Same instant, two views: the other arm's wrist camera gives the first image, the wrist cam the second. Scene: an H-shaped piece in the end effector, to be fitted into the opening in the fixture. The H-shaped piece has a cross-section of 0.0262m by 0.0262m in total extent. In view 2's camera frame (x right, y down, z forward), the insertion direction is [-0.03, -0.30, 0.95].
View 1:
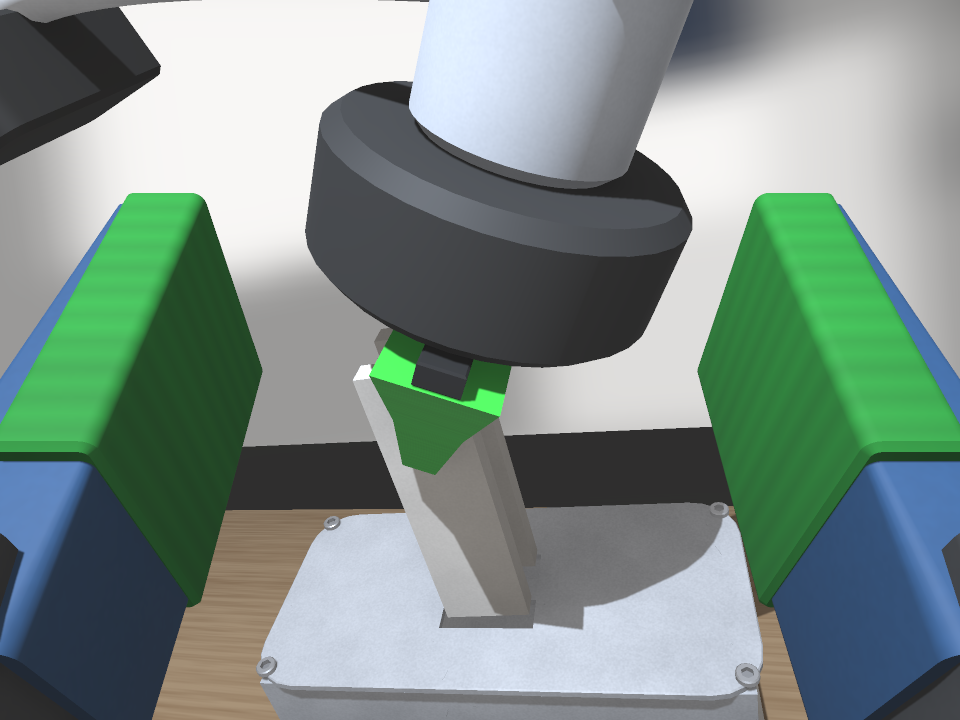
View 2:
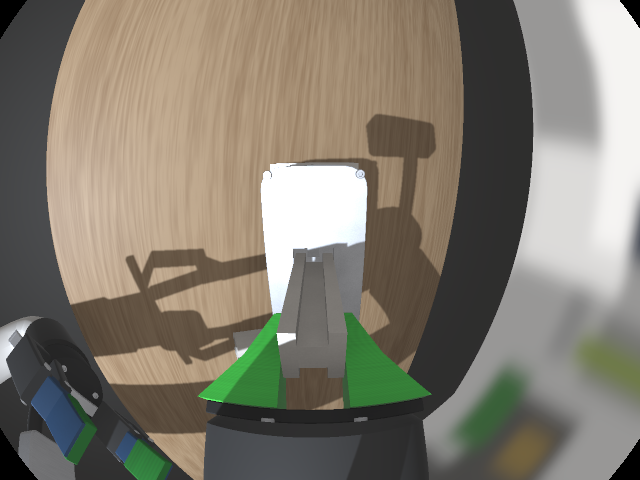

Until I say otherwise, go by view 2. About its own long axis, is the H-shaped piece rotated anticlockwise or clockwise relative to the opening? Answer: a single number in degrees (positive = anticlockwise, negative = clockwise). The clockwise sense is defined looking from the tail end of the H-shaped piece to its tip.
-0.3

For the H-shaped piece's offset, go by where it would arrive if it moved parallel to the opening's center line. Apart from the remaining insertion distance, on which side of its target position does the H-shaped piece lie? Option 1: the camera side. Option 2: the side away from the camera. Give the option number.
2

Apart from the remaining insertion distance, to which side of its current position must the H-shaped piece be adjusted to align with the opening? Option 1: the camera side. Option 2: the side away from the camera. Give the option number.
1

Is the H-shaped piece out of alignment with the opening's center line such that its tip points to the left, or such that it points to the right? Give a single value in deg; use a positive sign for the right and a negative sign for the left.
0.4

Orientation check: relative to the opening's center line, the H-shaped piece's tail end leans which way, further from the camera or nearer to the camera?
Nearer

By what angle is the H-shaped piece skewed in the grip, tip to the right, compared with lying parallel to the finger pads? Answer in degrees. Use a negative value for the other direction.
0.4
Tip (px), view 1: (494, 582)
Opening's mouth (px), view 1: (492, 589)
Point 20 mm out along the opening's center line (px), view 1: (480, 545)
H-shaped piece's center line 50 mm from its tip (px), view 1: (453, 464)
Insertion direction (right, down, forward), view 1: [0.19, 0.85, 0.50]
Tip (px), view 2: (314, 269)
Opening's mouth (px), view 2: (313, 266)
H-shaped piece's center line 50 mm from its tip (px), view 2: (313, 306)
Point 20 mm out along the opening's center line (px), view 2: (313, 279)
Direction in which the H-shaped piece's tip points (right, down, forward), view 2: [-0.03, -0.25, 0.97]
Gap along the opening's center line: 3 mm
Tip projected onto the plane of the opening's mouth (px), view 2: (314, 268)
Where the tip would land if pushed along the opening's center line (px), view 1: (495, 588)

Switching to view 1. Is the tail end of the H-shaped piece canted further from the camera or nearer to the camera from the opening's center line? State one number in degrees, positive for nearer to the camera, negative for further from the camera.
-0.7
